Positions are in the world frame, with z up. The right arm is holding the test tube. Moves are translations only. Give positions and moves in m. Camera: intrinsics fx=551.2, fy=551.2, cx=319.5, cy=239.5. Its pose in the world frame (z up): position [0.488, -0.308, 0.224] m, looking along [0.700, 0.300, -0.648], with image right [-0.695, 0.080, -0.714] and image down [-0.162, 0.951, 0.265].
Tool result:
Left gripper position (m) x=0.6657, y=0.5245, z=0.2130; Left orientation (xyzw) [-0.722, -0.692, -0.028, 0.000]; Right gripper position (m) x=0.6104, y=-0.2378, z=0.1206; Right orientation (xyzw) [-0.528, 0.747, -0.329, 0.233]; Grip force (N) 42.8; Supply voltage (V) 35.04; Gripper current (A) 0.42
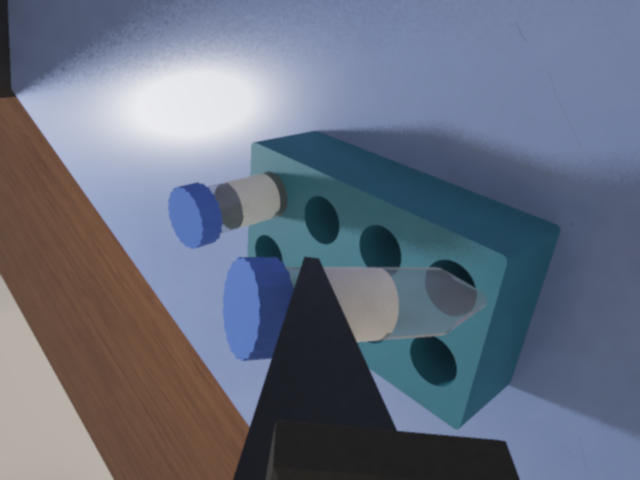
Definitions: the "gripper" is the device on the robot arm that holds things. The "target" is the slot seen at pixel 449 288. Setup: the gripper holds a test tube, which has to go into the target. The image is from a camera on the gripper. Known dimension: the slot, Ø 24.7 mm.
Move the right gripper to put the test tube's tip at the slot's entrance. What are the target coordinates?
x=0.6284, y=-0.2357, z=0.1137
